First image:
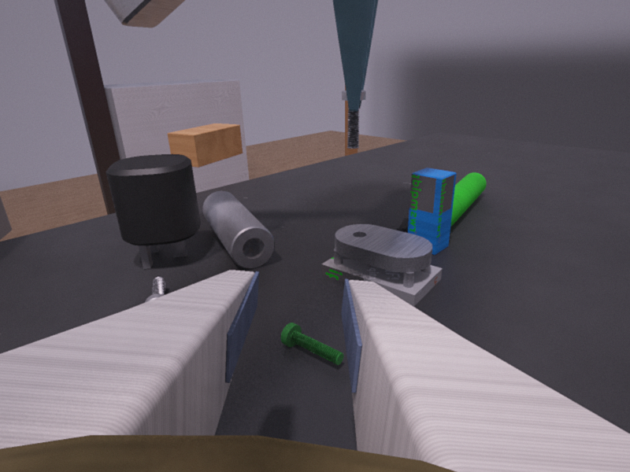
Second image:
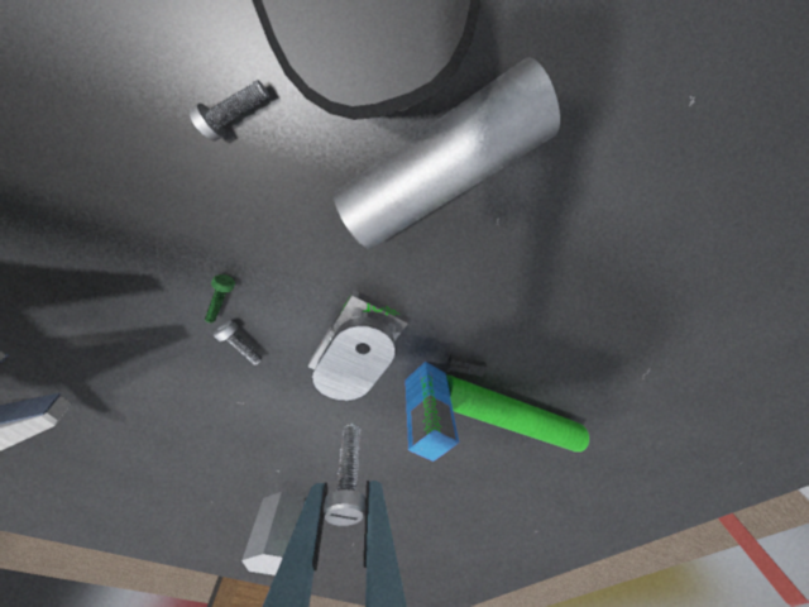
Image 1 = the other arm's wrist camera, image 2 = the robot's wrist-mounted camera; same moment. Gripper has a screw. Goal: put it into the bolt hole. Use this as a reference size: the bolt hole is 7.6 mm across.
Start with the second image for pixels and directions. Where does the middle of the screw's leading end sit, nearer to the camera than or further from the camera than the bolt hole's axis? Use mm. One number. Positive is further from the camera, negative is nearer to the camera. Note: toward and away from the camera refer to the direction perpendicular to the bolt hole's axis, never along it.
-3.9

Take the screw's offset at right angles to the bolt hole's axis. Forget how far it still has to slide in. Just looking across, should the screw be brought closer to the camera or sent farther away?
farther away
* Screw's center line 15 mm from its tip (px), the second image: [348, 472]
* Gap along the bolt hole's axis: 46.7 mm
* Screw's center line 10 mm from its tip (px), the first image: [353, 127]
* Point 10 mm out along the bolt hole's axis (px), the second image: [361, 363]
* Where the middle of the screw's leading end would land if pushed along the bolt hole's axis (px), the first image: [352, 234]
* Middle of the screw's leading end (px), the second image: [352, 429]
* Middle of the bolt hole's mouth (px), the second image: [363, 348]
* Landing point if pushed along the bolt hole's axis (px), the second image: [363, 342]
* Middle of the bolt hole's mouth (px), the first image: [359, 234]
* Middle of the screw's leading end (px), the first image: [353, 147]
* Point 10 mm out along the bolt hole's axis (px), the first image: [359, 217]
